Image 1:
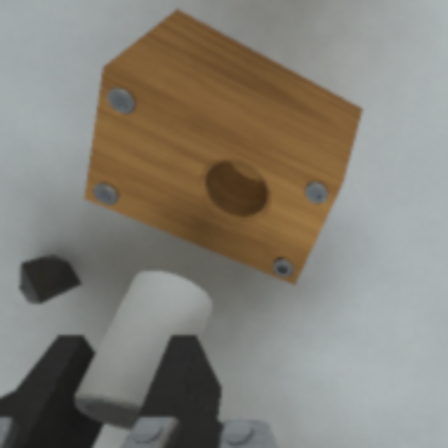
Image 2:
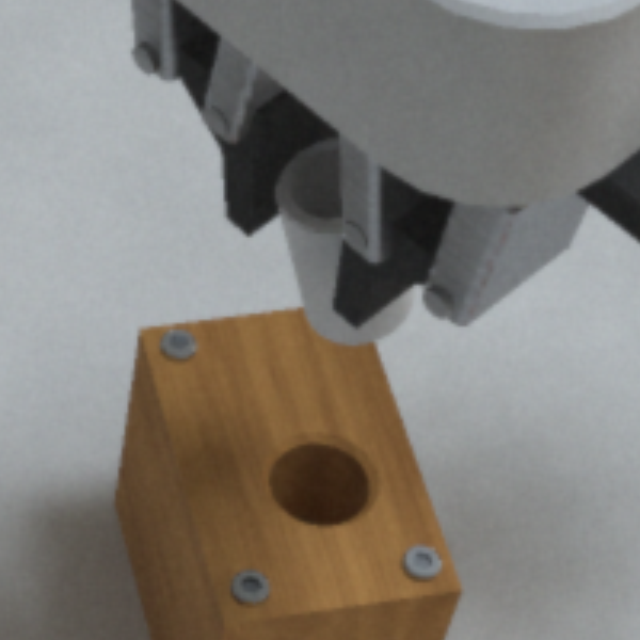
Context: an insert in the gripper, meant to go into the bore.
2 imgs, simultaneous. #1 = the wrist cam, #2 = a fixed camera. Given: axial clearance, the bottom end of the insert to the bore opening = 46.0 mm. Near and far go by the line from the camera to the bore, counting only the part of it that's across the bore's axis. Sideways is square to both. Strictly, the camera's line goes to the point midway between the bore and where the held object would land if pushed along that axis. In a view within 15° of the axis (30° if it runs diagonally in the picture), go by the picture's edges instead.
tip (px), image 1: (173, 294)
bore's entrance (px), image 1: (235, 192)
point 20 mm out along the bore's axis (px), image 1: (214, 231)
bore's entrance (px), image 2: (320, 479)
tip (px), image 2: (358, 298)
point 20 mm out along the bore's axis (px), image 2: (339, 407)
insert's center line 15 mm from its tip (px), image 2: (346, 242)
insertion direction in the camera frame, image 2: [-0.02, 0.56, 0.83]
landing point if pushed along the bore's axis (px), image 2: (313, 473)
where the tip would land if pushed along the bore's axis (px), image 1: (229, 192)

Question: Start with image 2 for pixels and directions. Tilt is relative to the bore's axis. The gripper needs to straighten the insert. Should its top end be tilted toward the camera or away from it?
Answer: away

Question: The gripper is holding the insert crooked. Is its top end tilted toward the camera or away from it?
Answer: toward

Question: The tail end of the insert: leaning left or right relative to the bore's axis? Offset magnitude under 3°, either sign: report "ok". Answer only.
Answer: left

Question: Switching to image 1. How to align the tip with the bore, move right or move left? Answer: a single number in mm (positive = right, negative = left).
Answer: 1

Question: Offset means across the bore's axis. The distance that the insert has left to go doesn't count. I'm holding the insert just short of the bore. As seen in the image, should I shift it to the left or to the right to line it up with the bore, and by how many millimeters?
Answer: To the right, 1 mm
